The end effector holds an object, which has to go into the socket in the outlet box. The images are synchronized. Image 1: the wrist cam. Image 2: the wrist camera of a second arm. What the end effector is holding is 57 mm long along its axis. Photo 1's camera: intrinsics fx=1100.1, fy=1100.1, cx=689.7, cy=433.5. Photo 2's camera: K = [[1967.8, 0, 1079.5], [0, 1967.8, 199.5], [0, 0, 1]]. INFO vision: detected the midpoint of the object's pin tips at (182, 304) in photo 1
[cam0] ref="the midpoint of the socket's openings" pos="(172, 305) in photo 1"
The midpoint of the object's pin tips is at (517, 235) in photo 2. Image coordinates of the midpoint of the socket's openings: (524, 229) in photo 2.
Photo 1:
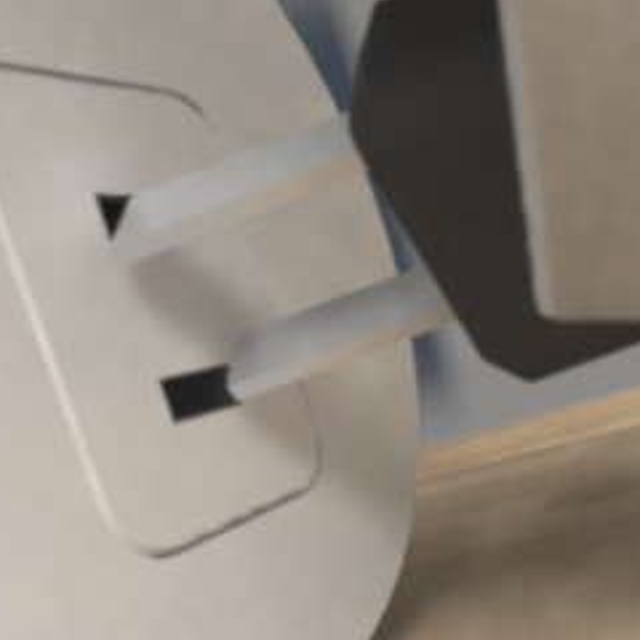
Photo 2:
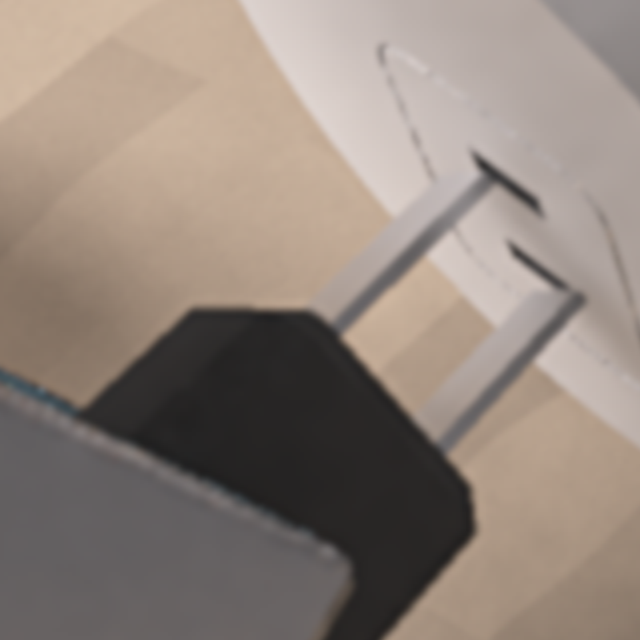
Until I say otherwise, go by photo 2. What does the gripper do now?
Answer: Swing the object's back end 5 degrees up in the image and 9 degrees away from the camera, pivoting on its tip. Twist it 35 degrees clockwise, as seen from its back end. Then slide it straight in.
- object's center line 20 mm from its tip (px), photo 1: (443, 204)
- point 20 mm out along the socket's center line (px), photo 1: (425, 228)
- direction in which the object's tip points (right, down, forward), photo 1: [-0.94, 0.33, 0.09]
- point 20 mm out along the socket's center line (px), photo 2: (329, 397)
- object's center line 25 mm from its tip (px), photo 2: (297, 462)
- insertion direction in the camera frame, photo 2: [0.62, -0.64, 0.46]
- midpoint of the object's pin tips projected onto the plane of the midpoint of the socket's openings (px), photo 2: (524, 229)
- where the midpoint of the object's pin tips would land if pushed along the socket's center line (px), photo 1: (173, 307)
